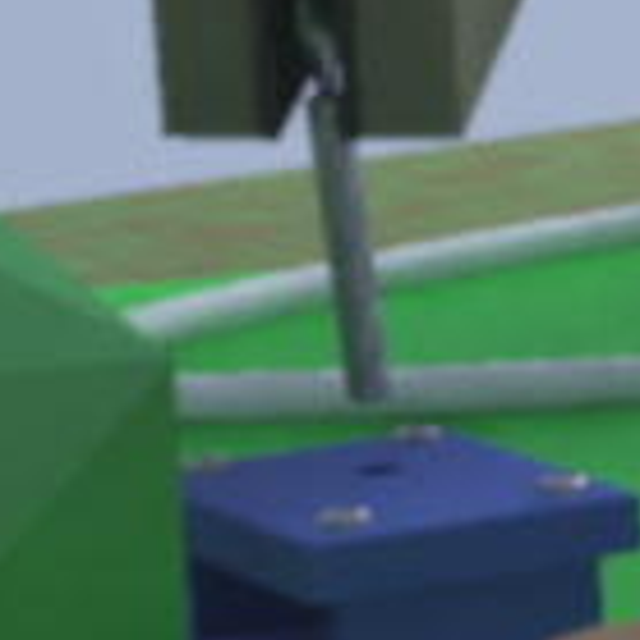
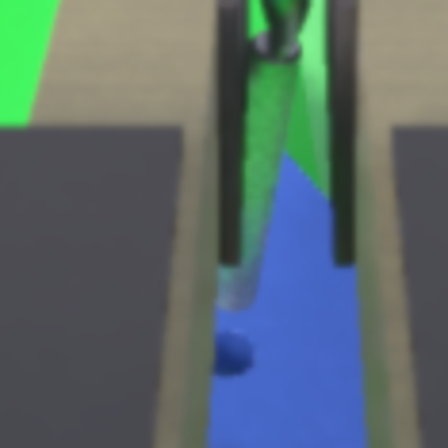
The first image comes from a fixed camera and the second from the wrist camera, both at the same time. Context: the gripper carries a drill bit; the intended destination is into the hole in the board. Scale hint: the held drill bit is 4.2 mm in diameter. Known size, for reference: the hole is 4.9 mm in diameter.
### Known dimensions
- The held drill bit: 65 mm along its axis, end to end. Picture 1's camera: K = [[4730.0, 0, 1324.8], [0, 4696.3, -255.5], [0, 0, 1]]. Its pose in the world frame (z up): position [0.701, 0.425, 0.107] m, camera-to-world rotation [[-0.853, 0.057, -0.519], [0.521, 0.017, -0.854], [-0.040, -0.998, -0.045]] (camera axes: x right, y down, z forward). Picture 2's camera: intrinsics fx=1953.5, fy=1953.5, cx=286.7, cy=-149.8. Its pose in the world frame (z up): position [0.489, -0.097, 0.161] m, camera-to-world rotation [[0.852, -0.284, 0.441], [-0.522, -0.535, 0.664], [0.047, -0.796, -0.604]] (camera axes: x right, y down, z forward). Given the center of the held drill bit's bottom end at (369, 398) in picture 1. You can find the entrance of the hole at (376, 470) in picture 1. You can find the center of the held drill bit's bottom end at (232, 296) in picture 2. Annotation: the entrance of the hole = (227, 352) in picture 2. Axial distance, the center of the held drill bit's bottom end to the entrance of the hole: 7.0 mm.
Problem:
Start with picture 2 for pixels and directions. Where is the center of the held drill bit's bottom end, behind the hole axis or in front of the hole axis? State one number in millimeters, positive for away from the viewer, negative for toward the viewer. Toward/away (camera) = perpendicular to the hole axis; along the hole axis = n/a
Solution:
+0.5
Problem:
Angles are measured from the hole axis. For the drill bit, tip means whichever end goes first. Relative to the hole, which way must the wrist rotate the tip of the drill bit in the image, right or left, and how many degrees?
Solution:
Right, 5.0 degrees
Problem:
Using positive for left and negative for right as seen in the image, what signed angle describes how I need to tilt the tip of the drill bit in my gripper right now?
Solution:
-5.0°
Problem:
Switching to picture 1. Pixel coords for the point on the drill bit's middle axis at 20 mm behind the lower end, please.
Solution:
(340, 191)
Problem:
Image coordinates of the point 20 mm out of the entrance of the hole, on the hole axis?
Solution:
(366, 262)
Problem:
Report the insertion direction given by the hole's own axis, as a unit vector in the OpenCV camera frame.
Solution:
[0.04, 1.00, 0.04]
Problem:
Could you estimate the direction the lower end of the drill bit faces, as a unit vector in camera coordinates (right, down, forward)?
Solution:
[0.13, 0.99, 0.06]
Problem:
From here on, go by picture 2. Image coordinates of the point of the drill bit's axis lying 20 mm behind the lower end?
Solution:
(261, 130)
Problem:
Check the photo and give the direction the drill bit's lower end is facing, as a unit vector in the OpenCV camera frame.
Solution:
[-0.13, 0.80, 0.58]
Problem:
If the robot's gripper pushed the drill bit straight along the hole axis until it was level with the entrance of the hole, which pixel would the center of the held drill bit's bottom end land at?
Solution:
(229, 348)
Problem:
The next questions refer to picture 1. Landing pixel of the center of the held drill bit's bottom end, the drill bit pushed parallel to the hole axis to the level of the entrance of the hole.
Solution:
(373, 471)
